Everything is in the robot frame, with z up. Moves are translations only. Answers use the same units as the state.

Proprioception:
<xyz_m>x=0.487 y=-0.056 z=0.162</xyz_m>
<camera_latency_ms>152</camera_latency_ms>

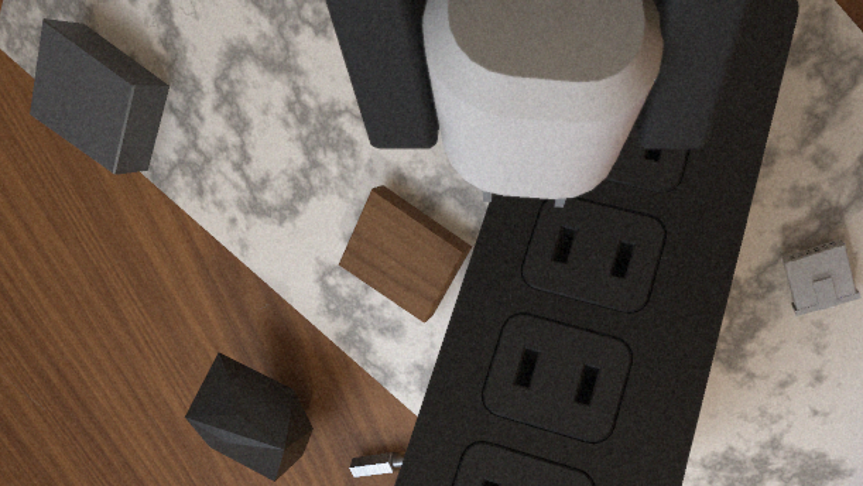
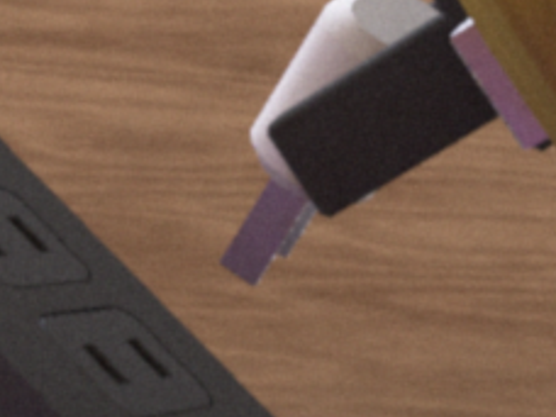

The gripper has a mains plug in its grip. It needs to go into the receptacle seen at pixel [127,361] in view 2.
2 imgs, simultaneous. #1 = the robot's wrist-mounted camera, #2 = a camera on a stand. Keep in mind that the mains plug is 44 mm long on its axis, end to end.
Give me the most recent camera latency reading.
152 ms
